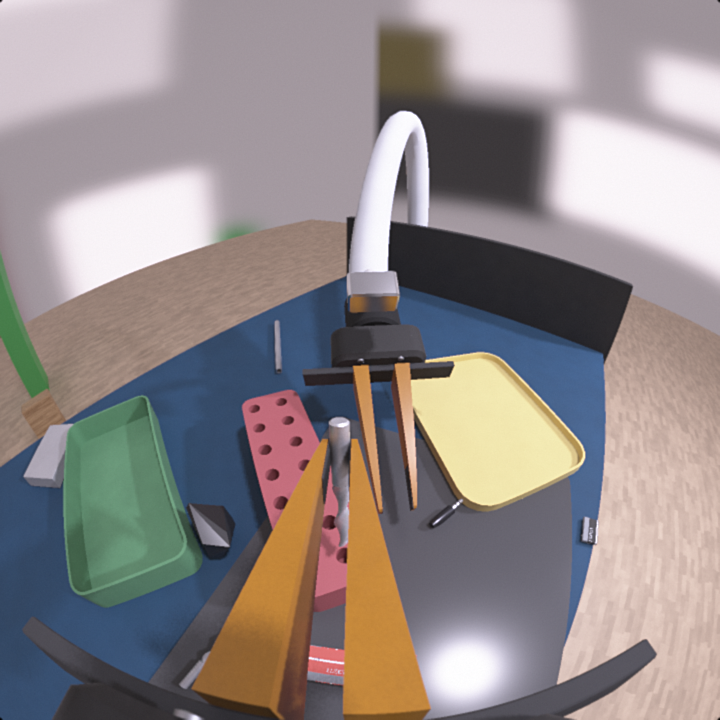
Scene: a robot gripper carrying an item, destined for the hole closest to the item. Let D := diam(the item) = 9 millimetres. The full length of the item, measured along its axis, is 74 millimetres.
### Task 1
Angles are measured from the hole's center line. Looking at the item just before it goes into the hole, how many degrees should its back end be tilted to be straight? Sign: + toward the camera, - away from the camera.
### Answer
+21°
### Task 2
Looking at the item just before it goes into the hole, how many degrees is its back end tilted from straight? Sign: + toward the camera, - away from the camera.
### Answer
-21°
